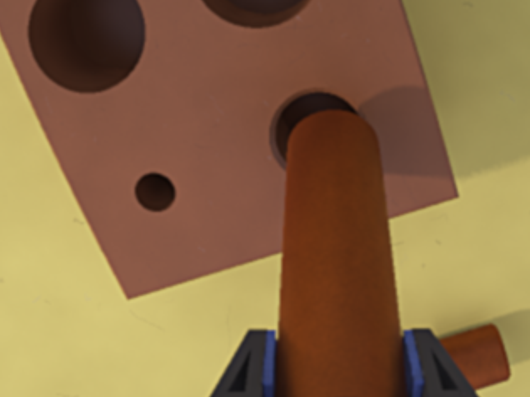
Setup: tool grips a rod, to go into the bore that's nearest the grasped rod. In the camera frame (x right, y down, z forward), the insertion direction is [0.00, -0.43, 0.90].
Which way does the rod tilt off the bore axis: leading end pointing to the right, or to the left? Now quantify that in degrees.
Right, 2°
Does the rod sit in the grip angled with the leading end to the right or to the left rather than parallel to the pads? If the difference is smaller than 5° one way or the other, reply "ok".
ok
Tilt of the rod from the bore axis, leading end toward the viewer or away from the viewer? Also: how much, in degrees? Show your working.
If it were straight, the rod would be seen about 18° from end-on
It's seen about 35° from end-on
Its tail end leans 35 - 18 = 17° away from the viewer, so its leading end points toward the viewer
So: Toward, 17°
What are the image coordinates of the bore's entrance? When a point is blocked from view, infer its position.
(319, 136)
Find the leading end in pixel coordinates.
(333, 145)
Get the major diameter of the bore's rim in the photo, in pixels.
89 px
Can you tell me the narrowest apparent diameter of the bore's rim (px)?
85 px
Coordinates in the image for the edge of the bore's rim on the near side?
(315, 93)
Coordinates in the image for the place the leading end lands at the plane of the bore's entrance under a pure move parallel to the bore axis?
(332, 136)
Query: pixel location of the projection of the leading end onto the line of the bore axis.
(319, 145)
